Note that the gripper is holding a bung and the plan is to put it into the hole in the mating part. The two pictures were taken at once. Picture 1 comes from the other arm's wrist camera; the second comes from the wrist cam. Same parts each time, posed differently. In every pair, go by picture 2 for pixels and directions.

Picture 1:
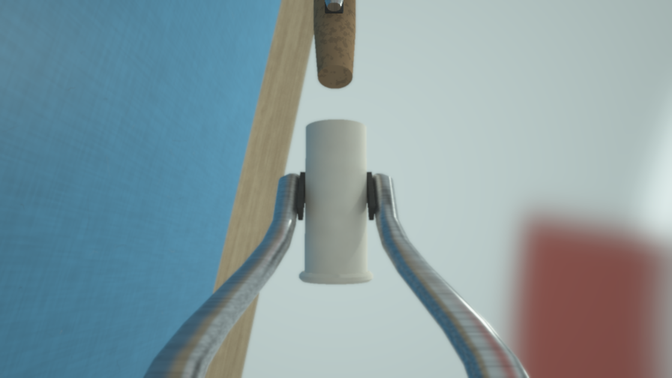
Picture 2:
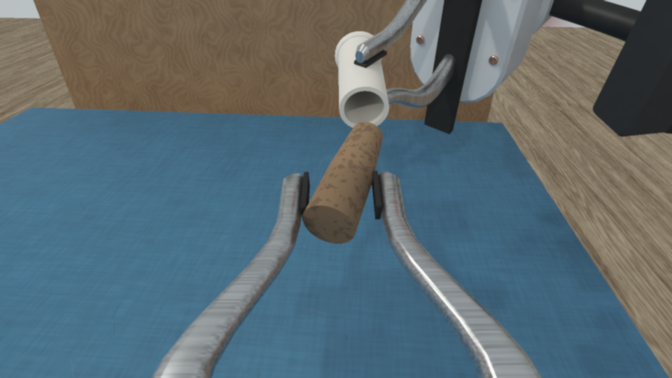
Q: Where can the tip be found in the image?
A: [367, 135]
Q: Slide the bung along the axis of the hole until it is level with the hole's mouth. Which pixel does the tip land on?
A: [364, 109]
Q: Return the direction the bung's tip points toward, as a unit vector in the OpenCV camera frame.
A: [0.30, -0.67, 0.68]

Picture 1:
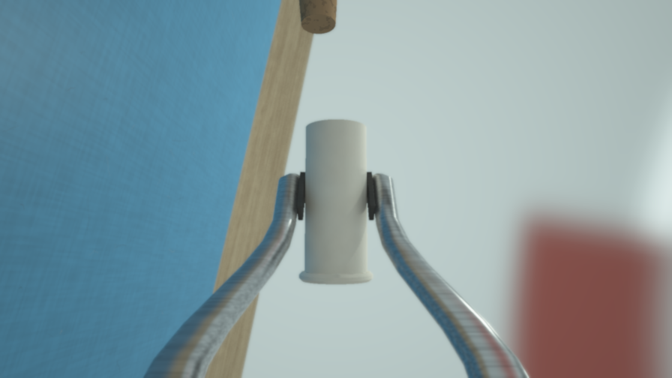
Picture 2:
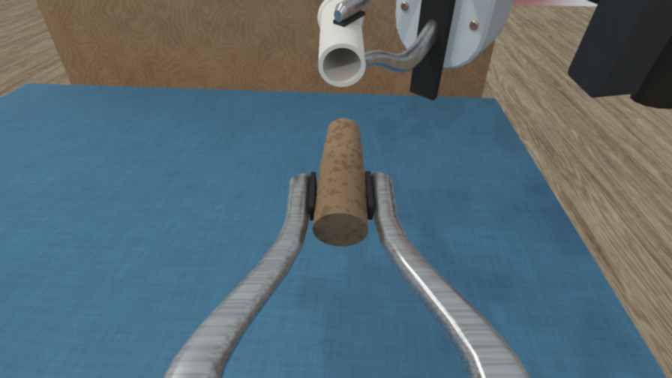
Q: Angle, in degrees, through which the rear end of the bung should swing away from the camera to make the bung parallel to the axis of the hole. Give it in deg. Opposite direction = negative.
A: -1
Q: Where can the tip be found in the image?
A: [343, 131]
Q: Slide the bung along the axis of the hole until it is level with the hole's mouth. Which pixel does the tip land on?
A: [342, 78]
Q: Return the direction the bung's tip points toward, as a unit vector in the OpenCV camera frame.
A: [0.03, -0.74, 0.67]

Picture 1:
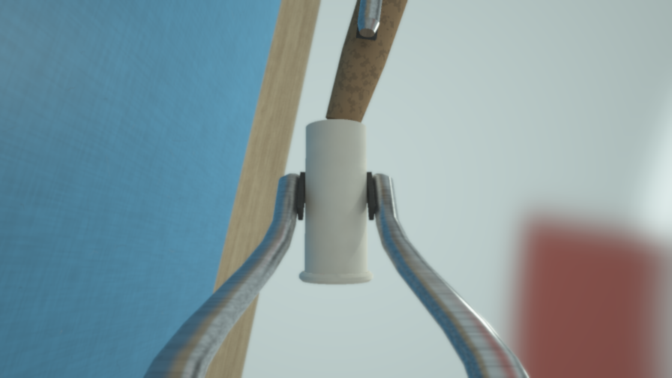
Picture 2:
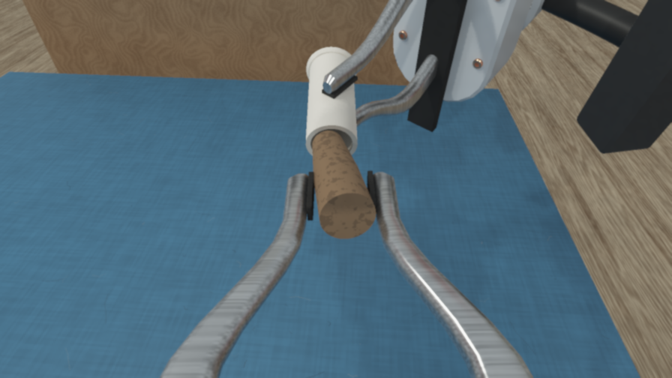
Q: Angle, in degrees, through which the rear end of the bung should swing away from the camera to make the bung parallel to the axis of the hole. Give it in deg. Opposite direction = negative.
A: +19
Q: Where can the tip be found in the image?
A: [327, 144]
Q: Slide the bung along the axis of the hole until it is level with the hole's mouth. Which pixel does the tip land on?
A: [327, 140]
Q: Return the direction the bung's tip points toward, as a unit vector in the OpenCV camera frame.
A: [-0.14, -0.54, 0.83]
